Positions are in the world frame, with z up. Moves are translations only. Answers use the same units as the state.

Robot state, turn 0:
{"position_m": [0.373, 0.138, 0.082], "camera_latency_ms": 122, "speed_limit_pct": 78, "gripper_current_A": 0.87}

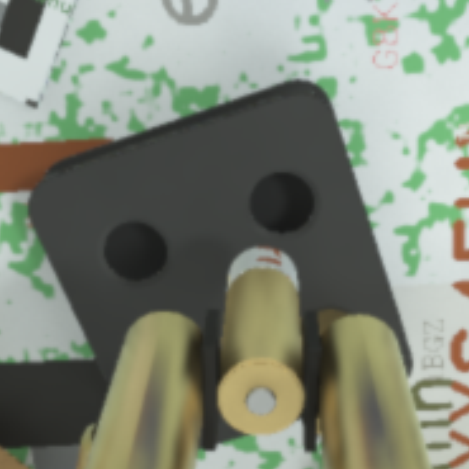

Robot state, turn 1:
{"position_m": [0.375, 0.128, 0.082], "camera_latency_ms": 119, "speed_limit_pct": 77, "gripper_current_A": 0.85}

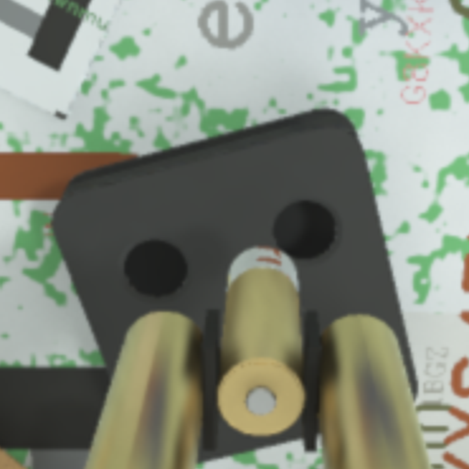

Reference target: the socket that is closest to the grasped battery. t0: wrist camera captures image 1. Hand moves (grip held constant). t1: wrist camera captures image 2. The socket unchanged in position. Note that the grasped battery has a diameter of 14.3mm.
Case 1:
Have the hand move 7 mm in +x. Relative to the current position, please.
[0.007, 0.000, 0.000]
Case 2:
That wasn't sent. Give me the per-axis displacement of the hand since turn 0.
[0.002, -0.010, 0.000]
